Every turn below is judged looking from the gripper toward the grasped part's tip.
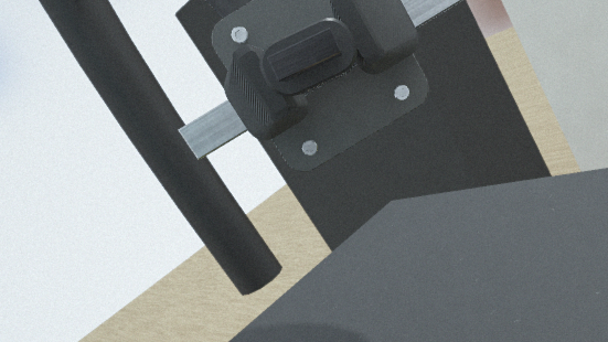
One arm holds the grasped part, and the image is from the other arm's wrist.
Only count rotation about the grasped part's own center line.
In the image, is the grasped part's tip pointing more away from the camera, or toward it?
Toward
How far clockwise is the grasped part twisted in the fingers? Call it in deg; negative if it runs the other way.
-6
